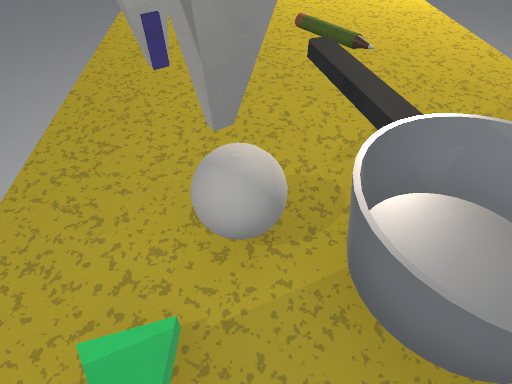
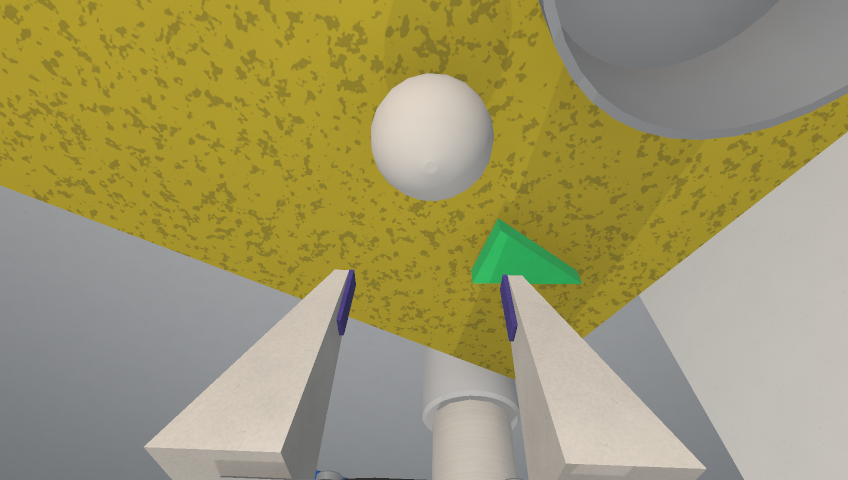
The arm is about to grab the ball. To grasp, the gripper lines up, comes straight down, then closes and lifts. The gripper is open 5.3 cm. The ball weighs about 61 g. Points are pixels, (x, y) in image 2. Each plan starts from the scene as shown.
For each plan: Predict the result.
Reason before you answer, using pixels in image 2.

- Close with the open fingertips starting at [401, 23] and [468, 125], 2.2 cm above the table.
Way in: a finger hits the ball at [465, 158].
Answer: A finger hits the ball on the way in.

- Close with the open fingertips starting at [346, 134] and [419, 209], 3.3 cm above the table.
Way in: clear.
The fingers overlap it by 1.1 cm from their tips.
They meet a corner or a slope.
That's too steep for friction to hold.
Answer: It slips out as the fingers close.
